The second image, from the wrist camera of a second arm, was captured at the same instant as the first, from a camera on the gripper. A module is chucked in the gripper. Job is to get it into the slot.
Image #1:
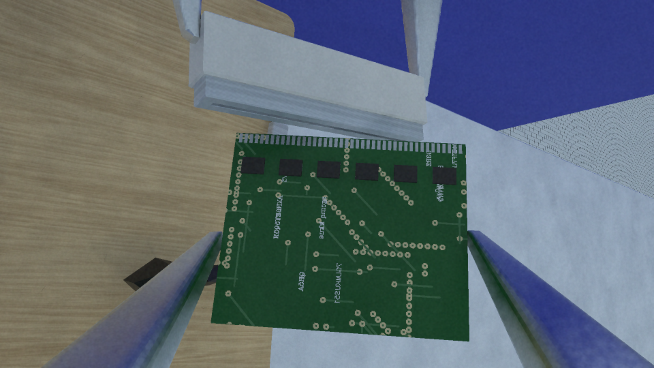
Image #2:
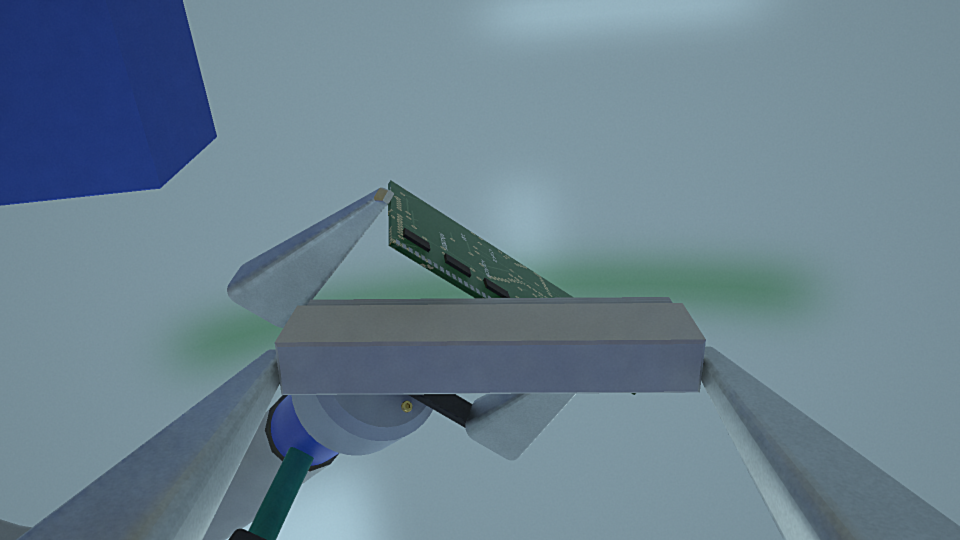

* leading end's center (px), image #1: [349, 138]
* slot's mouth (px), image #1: [322, 125]
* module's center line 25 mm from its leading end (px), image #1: [345, 202]
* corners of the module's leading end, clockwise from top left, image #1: [241, 132], [460, 143], [459, 145], [242, 134]
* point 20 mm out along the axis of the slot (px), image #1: [324, 177]
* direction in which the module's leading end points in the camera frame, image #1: [0.07, -0.95, 0.30]
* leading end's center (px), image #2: [521, 323]
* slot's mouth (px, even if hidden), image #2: [489, 316]
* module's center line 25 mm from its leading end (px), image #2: [507, 289]
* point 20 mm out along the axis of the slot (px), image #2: [489, 287]
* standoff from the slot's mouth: 5.2 mm
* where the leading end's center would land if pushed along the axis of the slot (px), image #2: [522, 331]
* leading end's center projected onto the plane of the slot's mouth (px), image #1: [349, 125]
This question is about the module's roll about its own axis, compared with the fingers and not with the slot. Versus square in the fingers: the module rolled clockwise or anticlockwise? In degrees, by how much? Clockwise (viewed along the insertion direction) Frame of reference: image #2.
0°
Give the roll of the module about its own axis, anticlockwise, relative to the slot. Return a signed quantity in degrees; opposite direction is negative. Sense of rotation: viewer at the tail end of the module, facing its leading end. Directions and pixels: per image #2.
36
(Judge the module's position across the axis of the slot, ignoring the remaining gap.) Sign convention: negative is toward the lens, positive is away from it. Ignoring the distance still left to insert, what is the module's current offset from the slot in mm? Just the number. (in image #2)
5.2
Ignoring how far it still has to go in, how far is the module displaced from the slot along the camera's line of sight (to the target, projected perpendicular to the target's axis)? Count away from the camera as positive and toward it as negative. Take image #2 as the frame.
+5.2 mm
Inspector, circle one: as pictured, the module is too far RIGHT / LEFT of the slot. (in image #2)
Right
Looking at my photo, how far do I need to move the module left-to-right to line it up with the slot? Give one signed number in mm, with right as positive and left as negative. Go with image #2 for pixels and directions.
-8.6 mm
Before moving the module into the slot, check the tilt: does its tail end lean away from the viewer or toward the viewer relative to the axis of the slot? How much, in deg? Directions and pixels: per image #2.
0°
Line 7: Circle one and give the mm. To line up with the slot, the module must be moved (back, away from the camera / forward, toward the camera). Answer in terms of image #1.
Forward, toward the camera, 1.4 mm
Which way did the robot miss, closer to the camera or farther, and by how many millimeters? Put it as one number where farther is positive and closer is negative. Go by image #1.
+1.4 mm
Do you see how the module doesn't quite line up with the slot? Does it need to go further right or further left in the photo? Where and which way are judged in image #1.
It needs to go further left.
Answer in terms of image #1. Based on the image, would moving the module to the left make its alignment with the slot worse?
No
